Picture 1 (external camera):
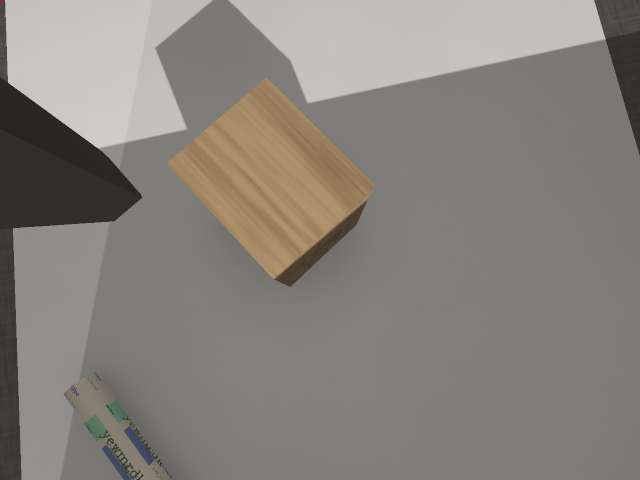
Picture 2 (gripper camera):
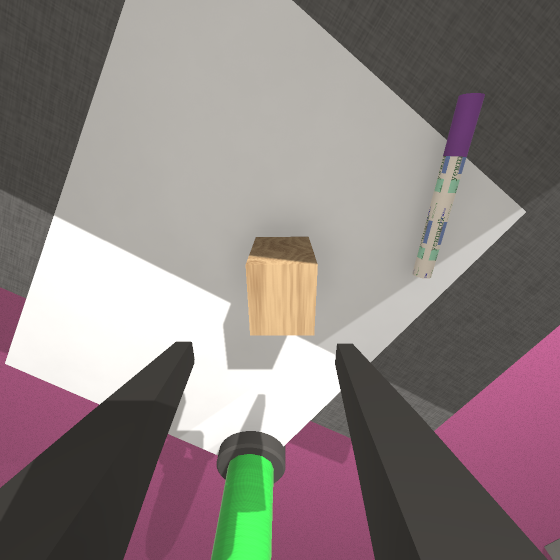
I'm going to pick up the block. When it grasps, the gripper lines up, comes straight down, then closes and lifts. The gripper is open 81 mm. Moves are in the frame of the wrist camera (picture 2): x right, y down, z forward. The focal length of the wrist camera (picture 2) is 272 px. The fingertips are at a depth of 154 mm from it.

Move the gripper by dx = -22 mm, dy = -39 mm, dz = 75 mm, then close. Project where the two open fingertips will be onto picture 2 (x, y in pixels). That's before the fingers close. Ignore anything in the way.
(196, 281) and (292, 282)

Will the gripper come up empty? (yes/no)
yes
